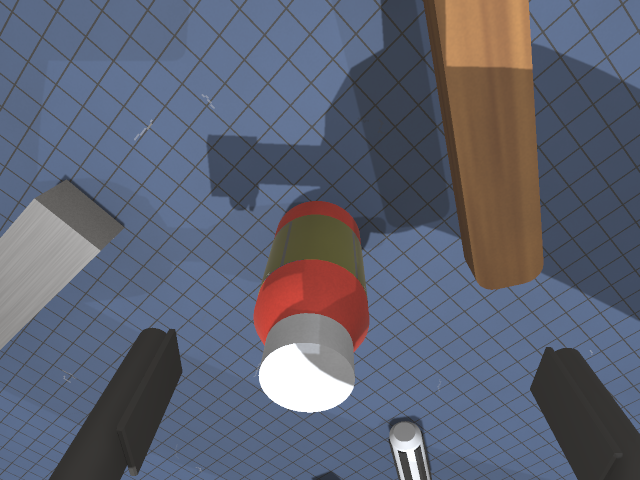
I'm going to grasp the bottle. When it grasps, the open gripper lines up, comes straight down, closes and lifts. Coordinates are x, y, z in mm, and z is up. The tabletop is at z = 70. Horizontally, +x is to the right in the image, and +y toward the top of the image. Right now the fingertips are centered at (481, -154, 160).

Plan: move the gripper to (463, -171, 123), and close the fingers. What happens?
It's held firmly, and lifts cleanly.

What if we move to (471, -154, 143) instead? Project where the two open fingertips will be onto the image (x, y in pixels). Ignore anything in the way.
(167, 312) and (482, 327)

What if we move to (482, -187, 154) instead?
(206, 414) and (506, 430)

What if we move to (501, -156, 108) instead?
(278, 258) and (531, 270)

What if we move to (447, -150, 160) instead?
(54, 337) and (412, 354)

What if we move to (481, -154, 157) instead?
(183, 343) and (532, 360)

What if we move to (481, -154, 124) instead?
(213, 278) and (492, 291)
